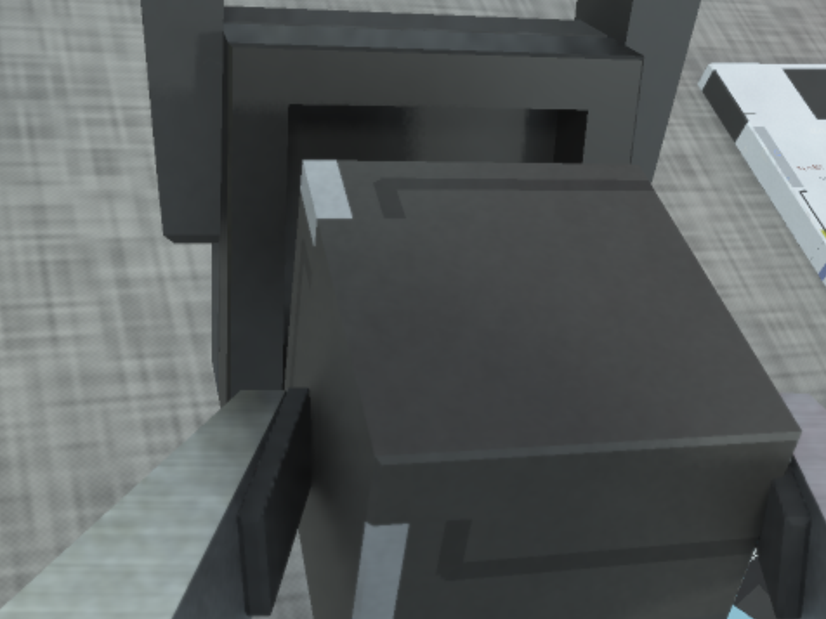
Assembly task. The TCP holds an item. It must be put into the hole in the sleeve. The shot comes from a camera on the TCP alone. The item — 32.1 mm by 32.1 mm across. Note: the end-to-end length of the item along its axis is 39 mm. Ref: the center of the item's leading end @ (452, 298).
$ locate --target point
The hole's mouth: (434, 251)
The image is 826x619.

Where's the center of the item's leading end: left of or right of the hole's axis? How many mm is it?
Left, 3 mm

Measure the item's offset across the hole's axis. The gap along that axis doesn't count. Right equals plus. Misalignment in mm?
-3 mm

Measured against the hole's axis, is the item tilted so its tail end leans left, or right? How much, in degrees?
Left, 1°

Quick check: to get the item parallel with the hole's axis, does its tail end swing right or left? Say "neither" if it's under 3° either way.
neither

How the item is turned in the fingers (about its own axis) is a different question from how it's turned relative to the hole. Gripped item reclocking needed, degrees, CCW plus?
+10°

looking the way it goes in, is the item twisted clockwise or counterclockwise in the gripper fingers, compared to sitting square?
clockwise

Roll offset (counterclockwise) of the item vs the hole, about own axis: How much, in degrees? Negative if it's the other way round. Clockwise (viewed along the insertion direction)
0

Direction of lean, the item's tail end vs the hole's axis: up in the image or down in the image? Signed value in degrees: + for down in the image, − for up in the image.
+15

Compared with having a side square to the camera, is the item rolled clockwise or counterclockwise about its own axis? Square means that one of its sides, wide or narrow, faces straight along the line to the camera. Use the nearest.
Clockwise

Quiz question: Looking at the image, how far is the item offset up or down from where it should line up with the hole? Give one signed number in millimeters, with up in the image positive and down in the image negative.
+3 mm

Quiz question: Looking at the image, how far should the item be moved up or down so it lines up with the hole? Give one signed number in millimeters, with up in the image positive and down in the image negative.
-3 mm
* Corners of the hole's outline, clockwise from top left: (288, 104), (588, 109), (559, 378), (282, 391)
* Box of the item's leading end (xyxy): [285, 161, 632, 422]
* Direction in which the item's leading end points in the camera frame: [-0.26, -0.61, 0.75]
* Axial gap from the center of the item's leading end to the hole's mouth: 20 mm
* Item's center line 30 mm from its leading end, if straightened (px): (543, 438)
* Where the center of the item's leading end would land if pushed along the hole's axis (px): (409, 231)
